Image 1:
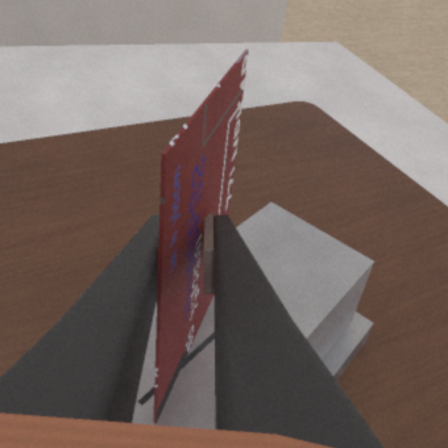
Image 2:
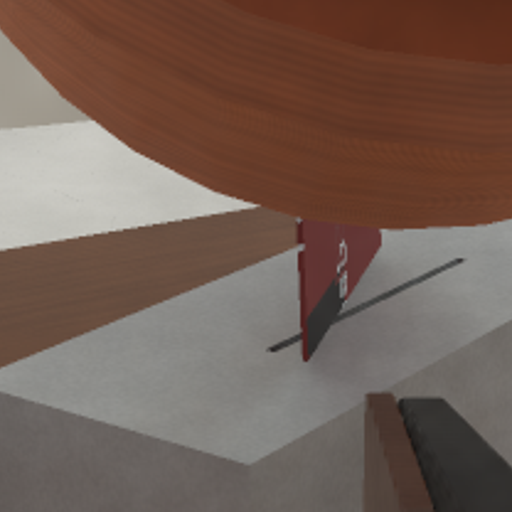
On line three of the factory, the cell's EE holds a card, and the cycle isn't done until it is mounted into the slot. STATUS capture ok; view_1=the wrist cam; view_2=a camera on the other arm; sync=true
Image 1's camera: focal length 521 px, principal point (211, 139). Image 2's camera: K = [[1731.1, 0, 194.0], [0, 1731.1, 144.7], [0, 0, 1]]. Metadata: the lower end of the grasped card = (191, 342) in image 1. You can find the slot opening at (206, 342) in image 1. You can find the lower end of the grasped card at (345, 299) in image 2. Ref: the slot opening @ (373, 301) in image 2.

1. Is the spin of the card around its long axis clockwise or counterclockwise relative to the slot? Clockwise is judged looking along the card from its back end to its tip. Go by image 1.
counterclockwise

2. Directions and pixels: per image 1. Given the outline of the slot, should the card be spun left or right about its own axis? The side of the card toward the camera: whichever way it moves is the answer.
left

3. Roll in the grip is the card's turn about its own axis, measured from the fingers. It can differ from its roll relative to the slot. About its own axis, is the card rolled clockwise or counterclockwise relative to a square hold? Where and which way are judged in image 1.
clockwise

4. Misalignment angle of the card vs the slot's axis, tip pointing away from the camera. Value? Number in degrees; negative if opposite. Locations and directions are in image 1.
1

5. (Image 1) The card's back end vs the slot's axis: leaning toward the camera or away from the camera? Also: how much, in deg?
toward, 1°

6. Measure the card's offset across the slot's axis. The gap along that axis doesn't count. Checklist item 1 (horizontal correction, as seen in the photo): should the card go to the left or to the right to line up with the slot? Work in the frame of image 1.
Right

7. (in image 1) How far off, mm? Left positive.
4.4 mm

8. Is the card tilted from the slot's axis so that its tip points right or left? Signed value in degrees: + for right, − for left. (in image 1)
2

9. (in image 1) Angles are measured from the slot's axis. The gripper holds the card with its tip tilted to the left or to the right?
The tip is tilted to the right.

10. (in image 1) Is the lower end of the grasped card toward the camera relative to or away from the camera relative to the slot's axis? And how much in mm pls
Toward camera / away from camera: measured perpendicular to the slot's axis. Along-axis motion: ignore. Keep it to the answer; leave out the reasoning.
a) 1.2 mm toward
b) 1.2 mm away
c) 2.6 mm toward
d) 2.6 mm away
a

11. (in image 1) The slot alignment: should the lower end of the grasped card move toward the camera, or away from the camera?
away
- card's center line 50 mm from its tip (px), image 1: (202, 217)
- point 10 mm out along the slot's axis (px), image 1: (209, 321)
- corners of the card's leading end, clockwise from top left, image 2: (374, 249), (379, 249), (310, 358), (304, 358)
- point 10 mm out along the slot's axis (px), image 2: (373, 239)
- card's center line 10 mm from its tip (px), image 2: (343, 237)
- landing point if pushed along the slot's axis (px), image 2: (345, 303)
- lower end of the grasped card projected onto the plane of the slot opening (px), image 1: (191, 343)
